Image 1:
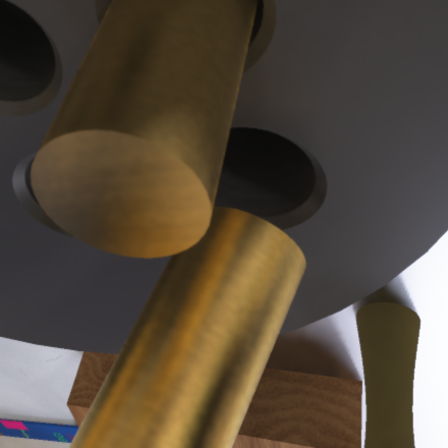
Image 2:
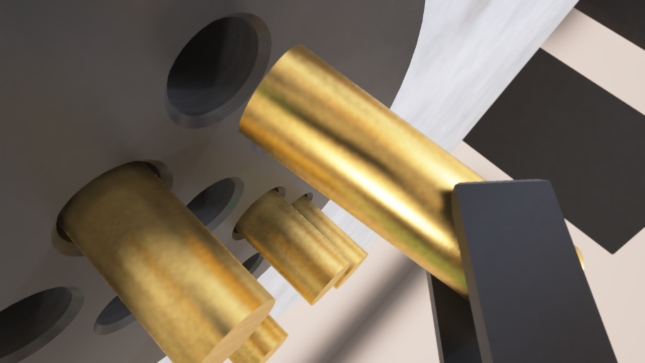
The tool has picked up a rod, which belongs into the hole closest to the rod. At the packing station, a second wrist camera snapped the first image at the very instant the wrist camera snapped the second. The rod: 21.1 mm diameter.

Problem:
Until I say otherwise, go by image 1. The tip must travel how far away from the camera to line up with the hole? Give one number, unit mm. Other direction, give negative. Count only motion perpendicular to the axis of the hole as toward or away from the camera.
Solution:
-3.9
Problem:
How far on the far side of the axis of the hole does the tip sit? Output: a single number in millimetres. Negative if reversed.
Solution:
3.9
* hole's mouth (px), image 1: (247,182)
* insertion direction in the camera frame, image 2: [-0.72, -0.64, 0.27]
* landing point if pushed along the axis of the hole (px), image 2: (234,58)
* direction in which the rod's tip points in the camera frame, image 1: [0.49, -0.73, 0.47]
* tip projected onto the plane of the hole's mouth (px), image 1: (253,198)
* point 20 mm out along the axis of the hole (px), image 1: (231,271)
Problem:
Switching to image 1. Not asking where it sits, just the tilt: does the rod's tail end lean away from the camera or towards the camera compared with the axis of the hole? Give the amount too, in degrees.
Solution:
away, 10°
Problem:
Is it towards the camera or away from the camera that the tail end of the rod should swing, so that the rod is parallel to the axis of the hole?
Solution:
towards
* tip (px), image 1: (246,245)
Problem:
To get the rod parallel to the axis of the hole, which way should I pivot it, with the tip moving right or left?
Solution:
left
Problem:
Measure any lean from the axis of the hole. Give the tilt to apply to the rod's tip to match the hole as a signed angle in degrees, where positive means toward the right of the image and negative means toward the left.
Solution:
-14°
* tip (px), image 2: (271,90)
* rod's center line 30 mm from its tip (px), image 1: (172,401)
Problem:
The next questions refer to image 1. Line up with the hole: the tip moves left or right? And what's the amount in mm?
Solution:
left, 1.6 mm
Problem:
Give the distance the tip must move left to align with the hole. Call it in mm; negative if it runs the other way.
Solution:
1.6
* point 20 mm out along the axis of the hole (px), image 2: (290,134)
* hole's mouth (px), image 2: (222,75)
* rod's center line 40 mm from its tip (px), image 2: (434,210)
